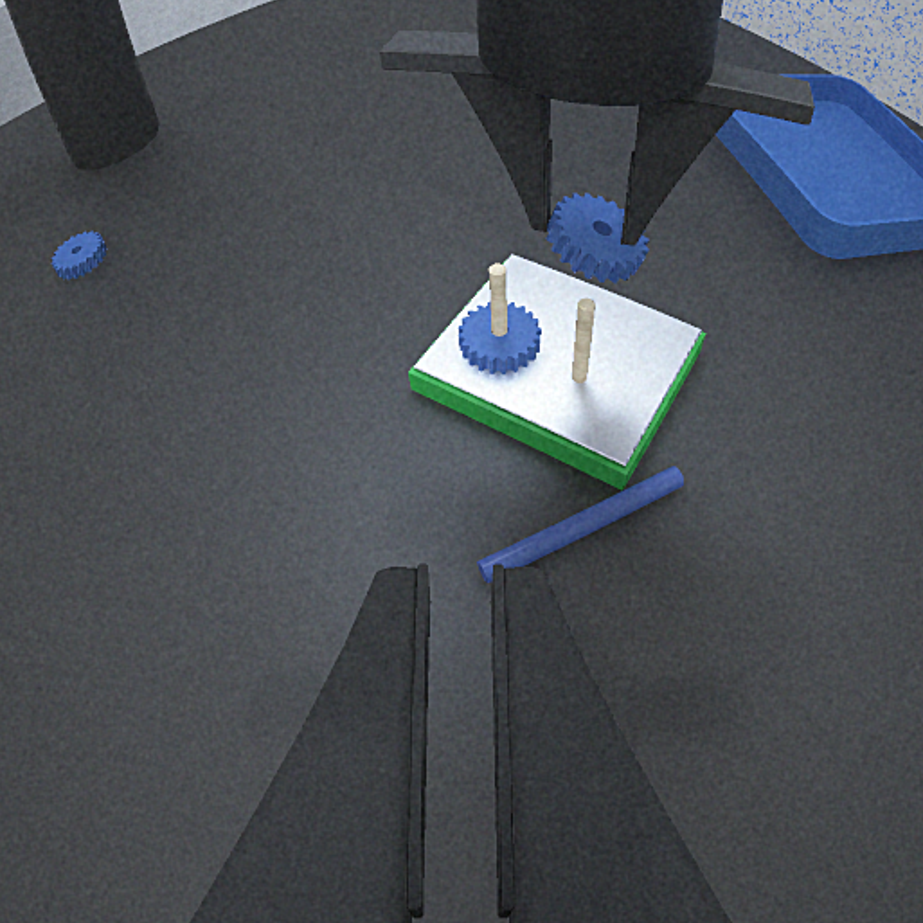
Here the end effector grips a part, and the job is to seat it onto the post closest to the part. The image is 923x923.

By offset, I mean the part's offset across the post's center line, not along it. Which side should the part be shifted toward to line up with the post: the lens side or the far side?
the lens side

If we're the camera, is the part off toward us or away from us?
away from us

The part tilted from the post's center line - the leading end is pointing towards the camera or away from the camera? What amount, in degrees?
1 degree away

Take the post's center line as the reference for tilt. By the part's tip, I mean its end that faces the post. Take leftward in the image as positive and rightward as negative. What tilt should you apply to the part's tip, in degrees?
-19°

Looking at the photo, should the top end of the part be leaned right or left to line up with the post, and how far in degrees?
Left, 19°

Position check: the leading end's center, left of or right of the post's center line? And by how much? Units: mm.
0.3 mm right
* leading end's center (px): (593, 245)
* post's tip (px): (586, 303)
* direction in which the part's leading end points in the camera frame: [-0.25, 0.46, 0.85]
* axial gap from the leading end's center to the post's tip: 21.2 mm
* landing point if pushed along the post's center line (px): (588, 296)
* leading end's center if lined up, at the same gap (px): (591, 251)
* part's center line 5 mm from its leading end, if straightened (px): (594, 232)
